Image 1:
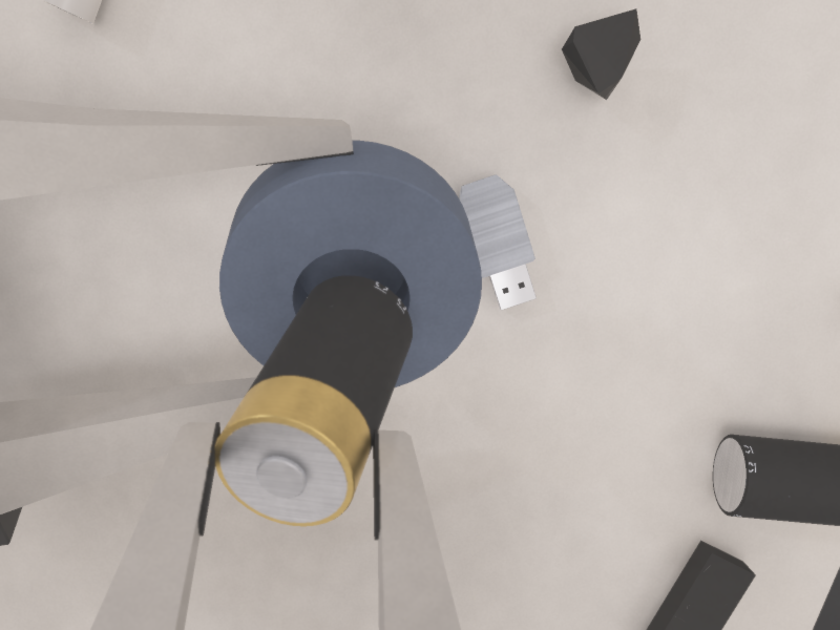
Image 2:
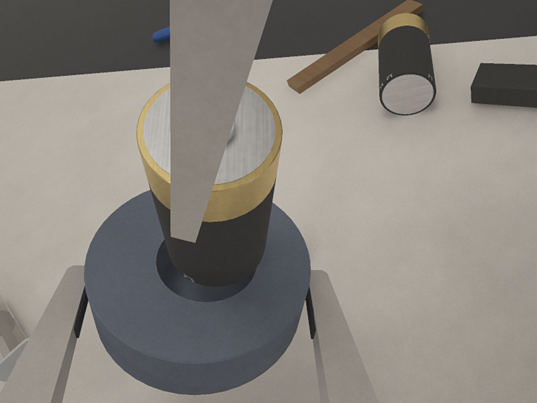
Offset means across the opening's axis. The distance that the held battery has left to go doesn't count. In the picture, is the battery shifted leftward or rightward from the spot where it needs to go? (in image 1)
It's shifted rightward.
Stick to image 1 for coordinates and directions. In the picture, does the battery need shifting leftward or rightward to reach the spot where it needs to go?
It needs shifting leftward.
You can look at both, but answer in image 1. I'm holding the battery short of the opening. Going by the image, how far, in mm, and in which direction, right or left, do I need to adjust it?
1 mm, left
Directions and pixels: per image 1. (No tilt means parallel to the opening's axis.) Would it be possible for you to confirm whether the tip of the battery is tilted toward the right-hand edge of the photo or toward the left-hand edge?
It is tilted toward the right-hand edge.
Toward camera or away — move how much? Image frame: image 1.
2 mm toward the camera.
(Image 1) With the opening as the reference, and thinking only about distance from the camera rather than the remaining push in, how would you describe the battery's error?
Further from the camera than the target
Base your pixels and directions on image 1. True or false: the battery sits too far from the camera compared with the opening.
True
